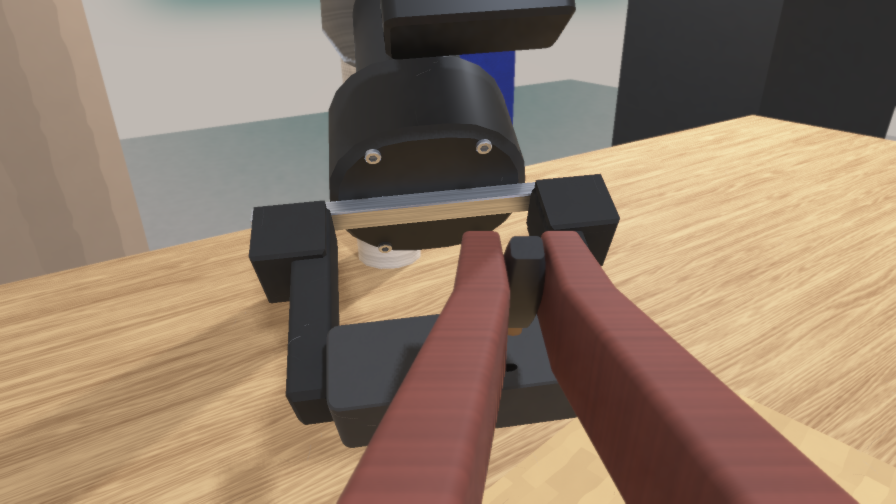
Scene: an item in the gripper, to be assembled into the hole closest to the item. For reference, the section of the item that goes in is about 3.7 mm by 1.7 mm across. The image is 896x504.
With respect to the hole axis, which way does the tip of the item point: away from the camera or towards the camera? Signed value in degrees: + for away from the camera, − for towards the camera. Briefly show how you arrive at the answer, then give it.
Tip at (512, 332)
20 mm back along its center line: (522, 274)
If it were straight, that would be at (522, 274)
The difference has a component of 0.0 px away from the camera
At about 4.3 px/mm, that's 0.0 / 4.3 = 0.0 mm
Its rear end leans asin(0.0 / 20) = 0° that way
Answer: 0
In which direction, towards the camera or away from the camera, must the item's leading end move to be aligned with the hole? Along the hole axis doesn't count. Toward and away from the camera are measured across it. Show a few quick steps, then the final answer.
Tip at (512, 332), hole at (509, 367)
Gap along the axis ≈ 17.1 mm
Pushed straight in, it lands at (506, 371)
Its miss has a component of 4.1 px towards the camera
Scale that way ≈ 3.81 px/mm
Offset = 4.1 / 3.81 = 1.1 mm
Answer: Away
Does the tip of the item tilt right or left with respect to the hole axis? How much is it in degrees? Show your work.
Tip at (512, 332)
20 mm back along its center line: (522, 274)
If it were straight, that would be at (522, 274)
The difference has a component of 0.0 px right
At about 5.51 px/mm, that's 0.0 / 5.51 = 0.0 mm
Its rear end leans asin(0.0 / 20) = 0° that way
Answer: 0°
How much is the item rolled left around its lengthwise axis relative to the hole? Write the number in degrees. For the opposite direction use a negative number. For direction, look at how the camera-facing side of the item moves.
8
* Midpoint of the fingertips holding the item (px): (518, 273)
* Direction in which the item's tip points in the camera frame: [0.00, 0.64, 0.77]
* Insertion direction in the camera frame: [0.00, 0.64, 0.77]
